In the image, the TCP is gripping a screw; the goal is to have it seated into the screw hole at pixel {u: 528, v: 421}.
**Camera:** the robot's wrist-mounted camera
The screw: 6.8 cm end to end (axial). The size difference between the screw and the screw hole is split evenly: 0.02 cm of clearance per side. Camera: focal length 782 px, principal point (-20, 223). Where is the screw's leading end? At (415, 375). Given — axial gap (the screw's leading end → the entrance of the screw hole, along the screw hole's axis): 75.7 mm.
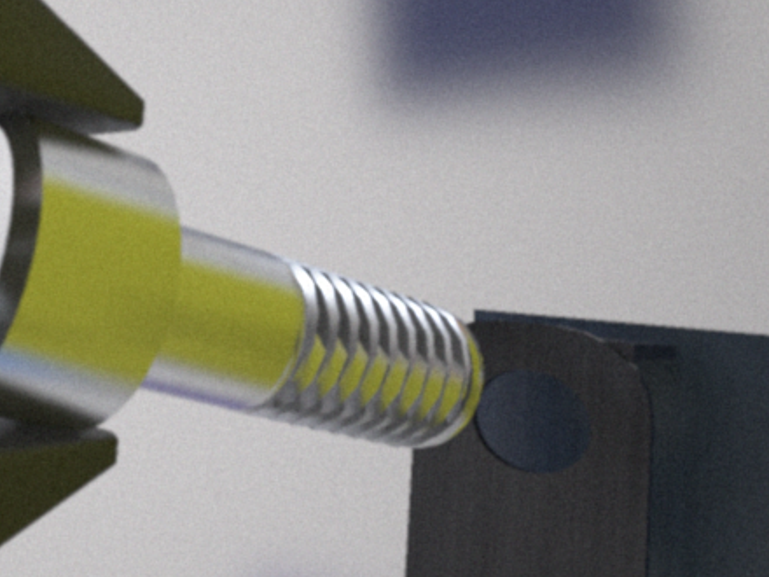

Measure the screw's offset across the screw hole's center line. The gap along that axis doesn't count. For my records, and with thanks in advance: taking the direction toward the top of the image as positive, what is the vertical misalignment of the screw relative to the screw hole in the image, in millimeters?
+8.7 mm
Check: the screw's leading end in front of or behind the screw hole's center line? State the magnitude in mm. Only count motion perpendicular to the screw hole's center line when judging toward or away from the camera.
12.5 mm in front
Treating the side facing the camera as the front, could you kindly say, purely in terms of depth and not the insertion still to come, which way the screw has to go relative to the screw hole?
Toward the back
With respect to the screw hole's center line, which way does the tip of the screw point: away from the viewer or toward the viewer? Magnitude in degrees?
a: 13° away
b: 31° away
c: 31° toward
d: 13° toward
d
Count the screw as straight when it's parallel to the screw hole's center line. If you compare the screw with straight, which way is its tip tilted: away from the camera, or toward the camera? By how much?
Toward the camera, 13 degrees
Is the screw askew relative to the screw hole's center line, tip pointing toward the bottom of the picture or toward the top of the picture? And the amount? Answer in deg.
13° down
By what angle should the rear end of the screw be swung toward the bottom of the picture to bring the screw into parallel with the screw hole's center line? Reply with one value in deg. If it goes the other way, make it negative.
13
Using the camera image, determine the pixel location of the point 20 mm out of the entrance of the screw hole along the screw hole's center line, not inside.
(490, 426)
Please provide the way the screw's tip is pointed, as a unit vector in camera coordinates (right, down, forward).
[0.90, 0.26, 0.36]
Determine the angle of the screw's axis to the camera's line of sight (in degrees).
38
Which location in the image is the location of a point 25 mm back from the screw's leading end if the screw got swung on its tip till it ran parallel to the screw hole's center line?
(318, 378)
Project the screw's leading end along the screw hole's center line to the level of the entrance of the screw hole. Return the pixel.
(589, 369)
